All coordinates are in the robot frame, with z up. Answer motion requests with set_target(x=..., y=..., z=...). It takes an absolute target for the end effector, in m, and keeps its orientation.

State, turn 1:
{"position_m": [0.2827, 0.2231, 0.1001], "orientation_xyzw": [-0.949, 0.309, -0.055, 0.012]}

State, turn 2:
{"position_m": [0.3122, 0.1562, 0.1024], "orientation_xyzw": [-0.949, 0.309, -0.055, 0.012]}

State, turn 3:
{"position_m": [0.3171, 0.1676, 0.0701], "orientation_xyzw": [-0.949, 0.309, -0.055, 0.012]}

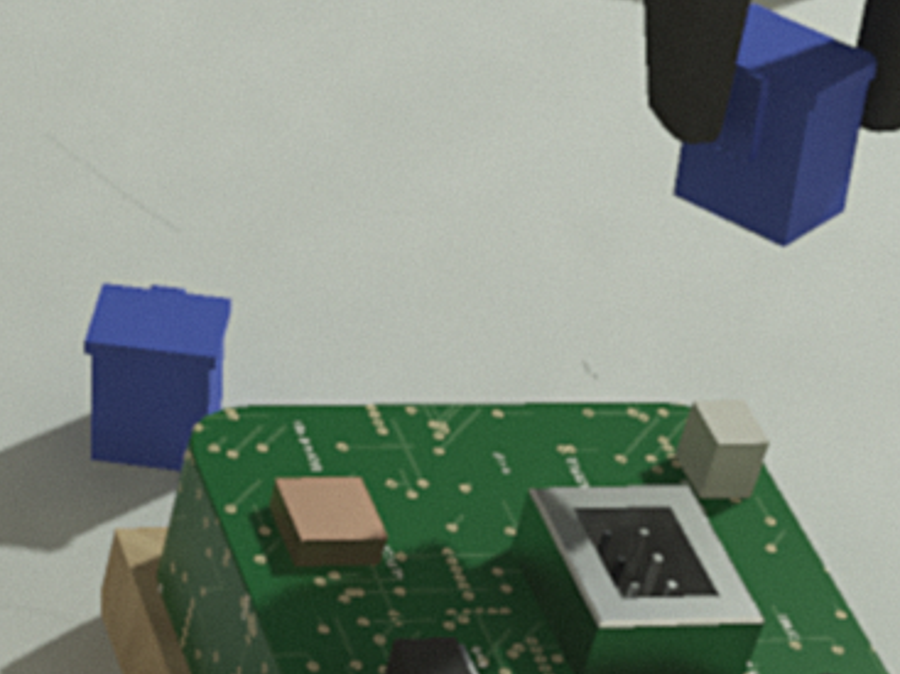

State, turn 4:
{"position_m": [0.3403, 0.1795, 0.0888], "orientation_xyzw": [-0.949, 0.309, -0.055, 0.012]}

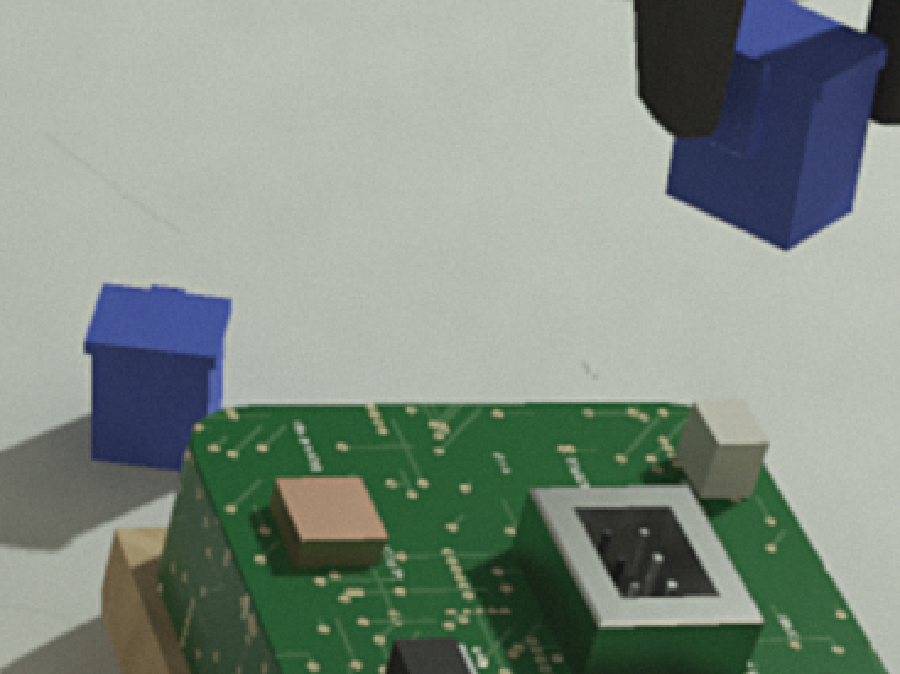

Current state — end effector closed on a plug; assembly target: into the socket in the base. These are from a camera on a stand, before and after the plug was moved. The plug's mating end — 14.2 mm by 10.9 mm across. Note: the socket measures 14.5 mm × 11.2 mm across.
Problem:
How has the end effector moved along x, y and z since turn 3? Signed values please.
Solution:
[0.0232, 0.0119, 0.0187]

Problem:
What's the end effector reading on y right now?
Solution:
0.1795
